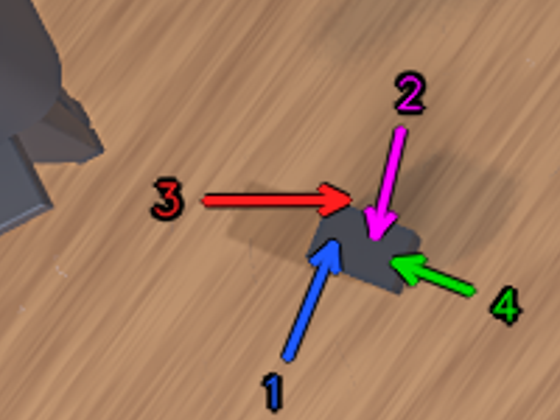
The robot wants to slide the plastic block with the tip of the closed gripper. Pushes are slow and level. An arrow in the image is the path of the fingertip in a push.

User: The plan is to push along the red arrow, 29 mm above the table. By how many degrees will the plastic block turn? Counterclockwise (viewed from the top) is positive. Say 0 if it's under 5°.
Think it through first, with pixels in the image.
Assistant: The push goes from (206, 200) to (345, 199).
In the image, it goes mostly right.
The center of mass is at (366, 248). Projected to the push's height, it's at (361, 245).
The push's line passes above the center of mass.
Pushing right, above the center of mass, turns it clockwise.
Answer: -33
